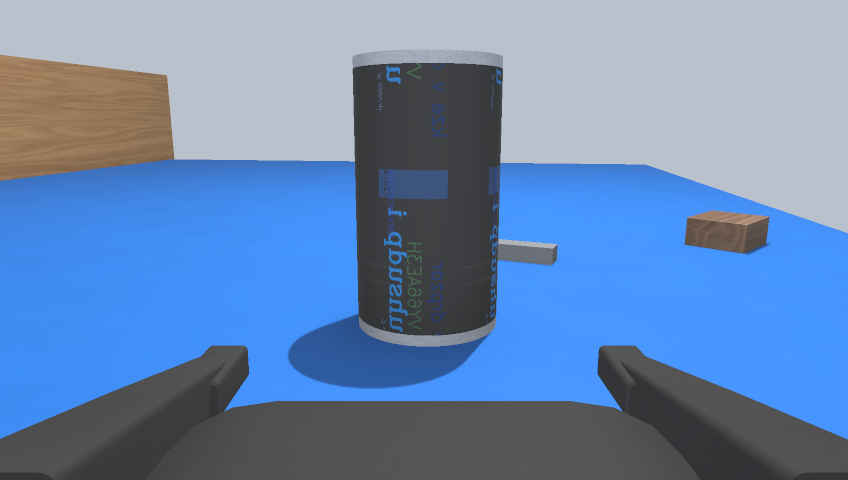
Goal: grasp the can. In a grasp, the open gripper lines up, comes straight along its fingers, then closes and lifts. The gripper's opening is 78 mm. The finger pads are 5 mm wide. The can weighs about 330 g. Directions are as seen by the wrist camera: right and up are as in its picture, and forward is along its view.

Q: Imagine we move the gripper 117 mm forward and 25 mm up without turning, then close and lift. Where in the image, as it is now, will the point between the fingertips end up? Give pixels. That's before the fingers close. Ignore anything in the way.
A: (422, 243)

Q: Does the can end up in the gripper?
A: No.
